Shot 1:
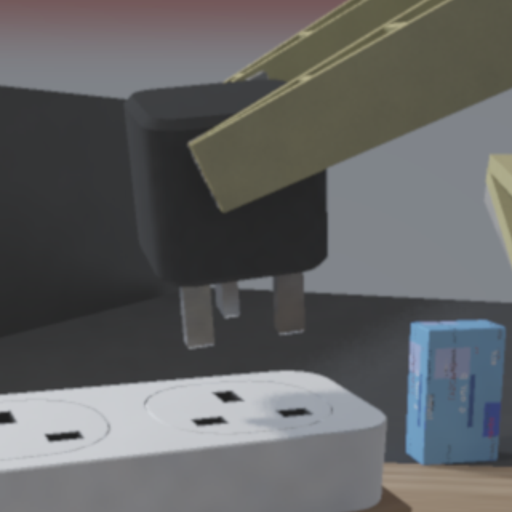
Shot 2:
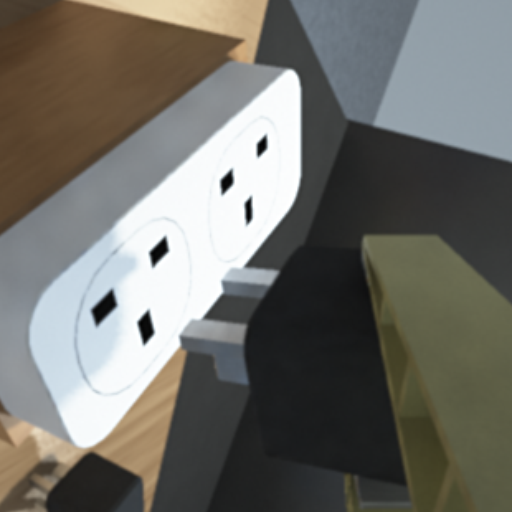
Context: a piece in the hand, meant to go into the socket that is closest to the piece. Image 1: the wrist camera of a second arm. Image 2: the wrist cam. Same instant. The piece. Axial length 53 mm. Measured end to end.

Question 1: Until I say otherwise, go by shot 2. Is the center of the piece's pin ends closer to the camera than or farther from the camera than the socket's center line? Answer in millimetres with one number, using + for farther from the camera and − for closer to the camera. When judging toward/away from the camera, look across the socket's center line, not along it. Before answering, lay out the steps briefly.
Shot 2: tip at (212, 337), socket at (140, 306)
Shot 1: tip at (235, 322), socket at (238, 405)
Let g be the gap along the axis, d the offset away from shot 2's camera, and s the offset downward in shot 2
s ≈ 1.2 mm
In shot 2 it looks 18.4 mm out along the axis: 0.85 g + 0.53 d = 18.4
In shot 1 it looks -1.2 mm across the axis (right is positive): -0.86 d + 0.51 s = -1.2
Solving: g = 20.3 mm, d = 2.1 mm
=> 2.1
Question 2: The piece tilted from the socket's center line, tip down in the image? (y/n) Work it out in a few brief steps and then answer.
Tip at (212, 337)
30 mm back along its center line: (335, 355)
If it were straight, that would be at (330, 379)
The difference has a component of 24.8 px up in the image
At about 4.55 px/mm, that's 24.8 / 4.55 = 5.5 mm
Its rear end leans asin(5.5 / 30) = 11° that way, so its tip points down in the image
=> Yes
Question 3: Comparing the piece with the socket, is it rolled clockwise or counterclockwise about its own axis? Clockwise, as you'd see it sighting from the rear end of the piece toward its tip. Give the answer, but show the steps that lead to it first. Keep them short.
Across its tip, its midline runs from (204, 297) to (220, 374)
Matched to the socket, that would run from (201, 301) to (222, 370)
So it's rolled about 7° clockwise
=> Clockwise
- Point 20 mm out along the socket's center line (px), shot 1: (240, 326)
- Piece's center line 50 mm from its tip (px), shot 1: (222, 109)
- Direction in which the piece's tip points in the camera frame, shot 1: [0.04, 0.86, 0.51]
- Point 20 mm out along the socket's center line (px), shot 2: (209, 331)
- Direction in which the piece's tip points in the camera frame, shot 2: [-0.92, -0.11, 0.37]
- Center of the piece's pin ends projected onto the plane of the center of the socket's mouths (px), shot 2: (143, 313)
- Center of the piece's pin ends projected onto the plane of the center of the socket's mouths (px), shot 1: (233, 402)
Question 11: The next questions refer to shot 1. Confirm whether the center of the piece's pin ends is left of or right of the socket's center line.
Left
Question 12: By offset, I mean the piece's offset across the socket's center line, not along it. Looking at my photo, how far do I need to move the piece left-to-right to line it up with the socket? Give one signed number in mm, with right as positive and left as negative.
+1.2 mm
